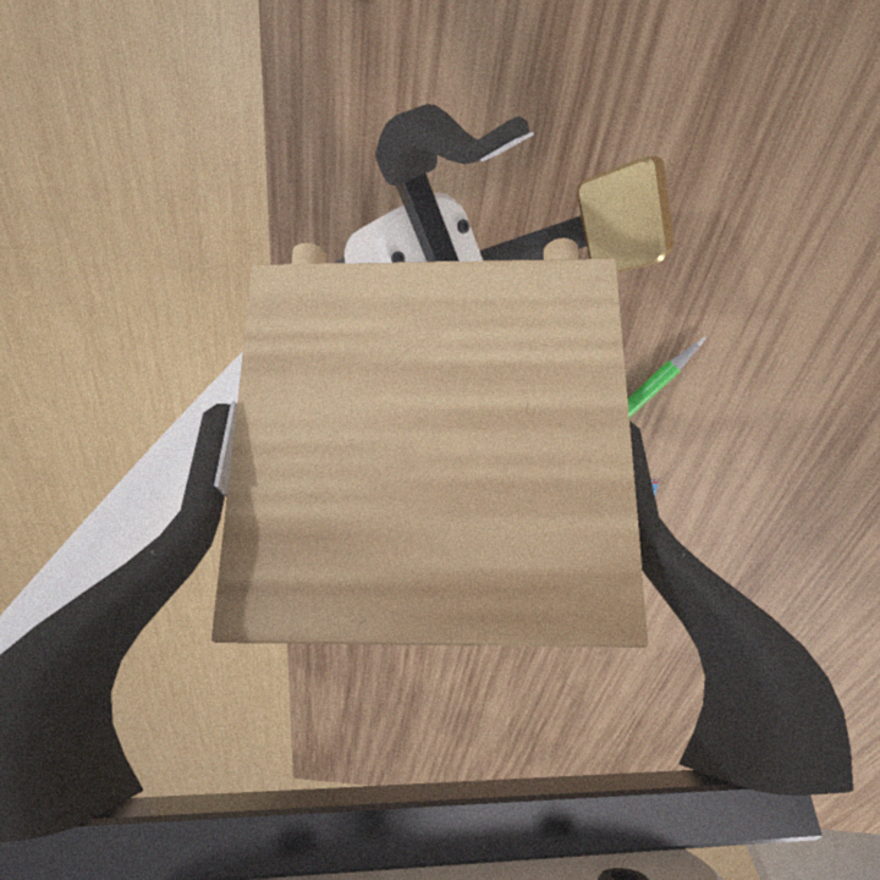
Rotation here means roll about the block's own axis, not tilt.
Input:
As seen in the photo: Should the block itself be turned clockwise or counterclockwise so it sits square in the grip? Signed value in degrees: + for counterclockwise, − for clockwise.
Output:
-9

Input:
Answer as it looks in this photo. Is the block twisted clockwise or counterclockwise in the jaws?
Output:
Counterclockwise
